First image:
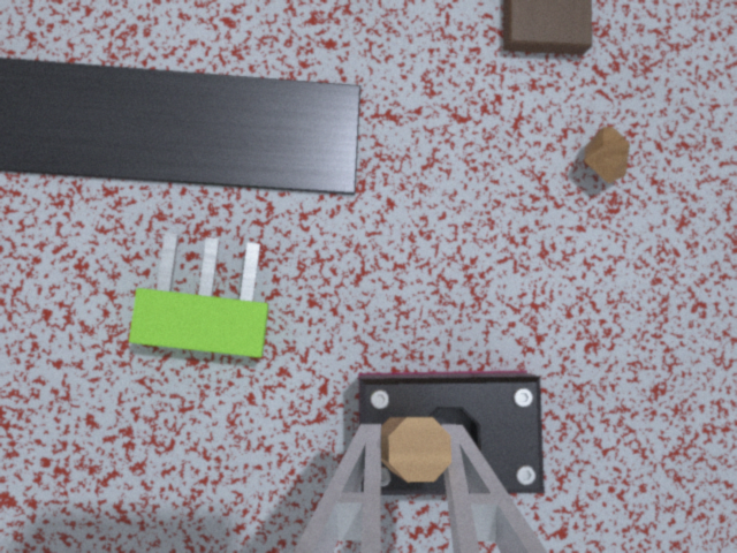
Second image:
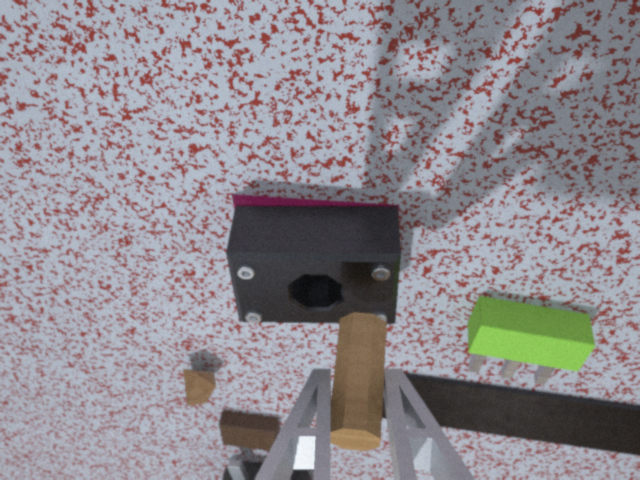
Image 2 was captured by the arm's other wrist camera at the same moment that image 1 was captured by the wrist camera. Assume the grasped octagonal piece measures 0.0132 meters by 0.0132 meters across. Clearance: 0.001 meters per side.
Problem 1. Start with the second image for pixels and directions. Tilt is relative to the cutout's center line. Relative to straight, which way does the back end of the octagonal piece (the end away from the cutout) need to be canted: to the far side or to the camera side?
Camera side
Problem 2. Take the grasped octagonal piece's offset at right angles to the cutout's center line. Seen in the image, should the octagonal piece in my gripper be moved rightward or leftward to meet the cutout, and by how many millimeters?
Leftward, 14 mm
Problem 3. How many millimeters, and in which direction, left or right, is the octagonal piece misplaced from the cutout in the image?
14 mm, right
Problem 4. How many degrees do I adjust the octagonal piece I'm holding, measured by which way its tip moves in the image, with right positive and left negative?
-4°
